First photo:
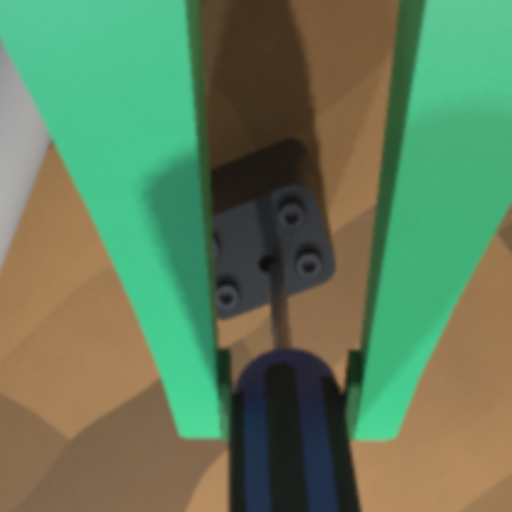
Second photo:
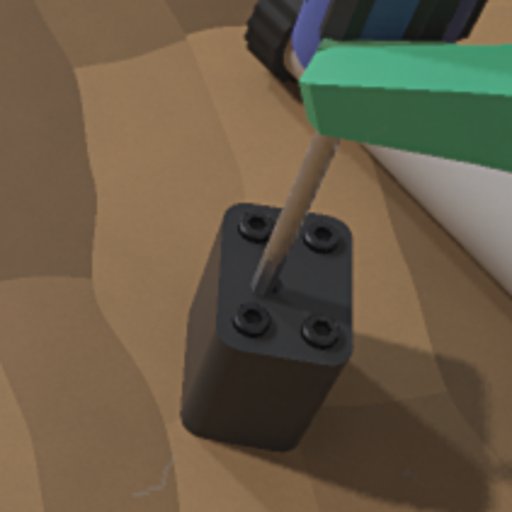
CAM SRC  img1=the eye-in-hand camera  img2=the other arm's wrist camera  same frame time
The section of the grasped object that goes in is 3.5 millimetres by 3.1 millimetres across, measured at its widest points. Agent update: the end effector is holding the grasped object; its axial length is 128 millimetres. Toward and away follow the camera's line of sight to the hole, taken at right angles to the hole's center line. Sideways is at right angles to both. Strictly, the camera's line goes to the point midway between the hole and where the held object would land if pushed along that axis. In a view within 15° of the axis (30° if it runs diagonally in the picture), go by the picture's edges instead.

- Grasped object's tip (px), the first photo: (276, 268)
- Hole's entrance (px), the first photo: (267, 264)
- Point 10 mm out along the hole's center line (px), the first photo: (268, 283)
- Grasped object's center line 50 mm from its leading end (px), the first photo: (285, 381)
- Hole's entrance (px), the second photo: (270, 283)
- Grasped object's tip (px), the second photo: (261, 288)
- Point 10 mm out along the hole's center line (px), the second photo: (286, 248)
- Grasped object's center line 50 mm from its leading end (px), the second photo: (352, 79)
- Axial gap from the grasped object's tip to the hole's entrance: 0 mm
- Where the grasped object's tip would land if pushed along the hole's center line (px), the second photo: (260, 289)
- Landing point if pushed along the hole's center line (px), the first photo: (276, 268)

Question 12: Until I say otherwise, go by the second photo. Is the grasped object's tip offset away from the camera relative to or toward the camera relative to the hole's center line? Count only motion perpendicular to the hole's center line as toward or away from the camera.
Toward

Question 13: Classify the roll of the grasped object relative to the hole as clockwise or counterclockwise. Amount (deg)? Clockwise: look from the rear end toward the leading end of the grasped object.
Hard to tell from this view: probably between 43° clockwise and 10° clockwise. A closer look or another angle would help.

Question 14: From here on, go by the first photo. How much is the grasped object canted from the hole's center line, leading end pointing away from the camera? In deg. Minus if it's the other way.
0
